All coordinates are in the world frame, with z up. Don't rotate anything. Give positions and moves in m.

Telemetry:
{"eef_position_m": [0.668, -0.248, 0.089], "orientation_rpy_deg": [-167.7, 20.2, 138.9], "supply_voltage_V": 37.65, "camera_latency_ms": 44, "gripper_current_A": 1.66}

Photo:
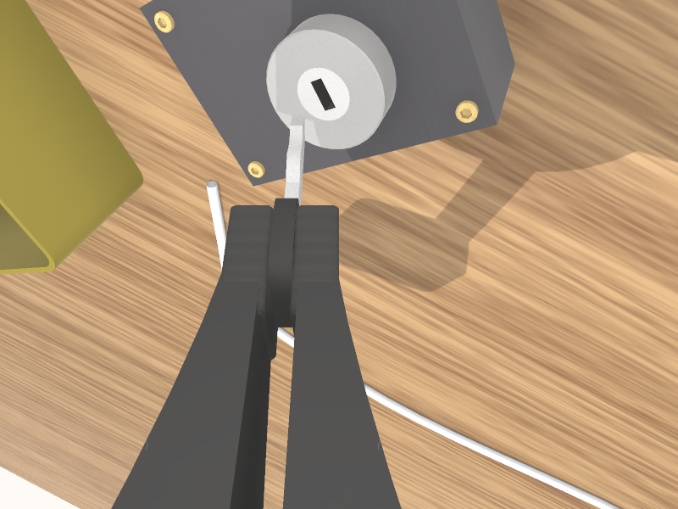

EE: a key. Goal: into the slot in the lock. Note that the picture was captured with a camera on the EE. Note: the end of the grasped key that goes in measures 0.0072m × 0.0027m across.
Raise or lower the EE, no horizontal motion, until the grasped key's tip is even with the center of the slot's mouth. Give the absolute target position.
[0.668, -0.248, 0.077]
